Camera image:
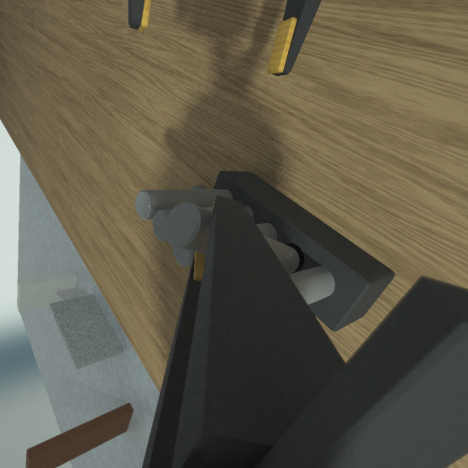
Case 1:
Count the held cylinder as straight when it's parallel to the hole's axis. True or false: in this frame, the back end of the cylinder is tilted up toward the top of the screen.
True

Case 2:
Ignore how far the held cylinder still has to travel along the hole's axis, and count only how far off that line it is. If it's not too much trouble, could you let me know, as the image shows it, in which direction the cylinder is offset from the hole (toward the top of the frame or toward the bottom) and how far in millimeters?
Toward the bottom of the frame, 1.0 mm

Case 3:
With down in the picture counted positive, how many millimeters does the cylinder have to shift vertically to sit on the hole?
-1.0 mm

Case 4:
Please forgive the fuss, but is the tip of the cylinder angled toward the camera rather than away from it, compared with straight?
No

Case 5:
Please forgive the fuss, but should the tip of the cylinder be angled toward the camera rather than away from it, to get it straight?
Yes

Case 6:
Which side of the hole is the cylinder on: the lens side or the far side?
the far side
